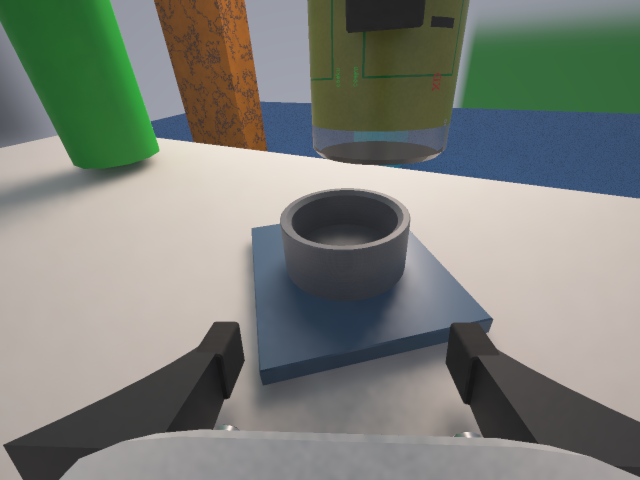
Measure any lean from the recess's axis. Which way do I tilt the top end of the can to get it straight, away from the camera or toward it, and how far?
Toward the camera, 5 degrees

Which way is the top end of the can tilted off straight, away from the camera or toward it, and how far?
Away from the camera, 5 degrees

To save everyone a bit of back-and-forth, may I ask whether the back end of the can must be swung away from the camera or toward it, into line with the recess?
Toward

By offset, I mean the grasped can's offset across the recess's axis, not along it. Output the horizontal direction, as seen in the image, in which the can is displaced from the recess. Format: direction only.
right

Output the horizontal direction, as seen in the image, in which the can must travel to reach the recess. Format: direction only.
left

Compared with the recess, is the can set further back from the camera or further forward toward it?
Further forward
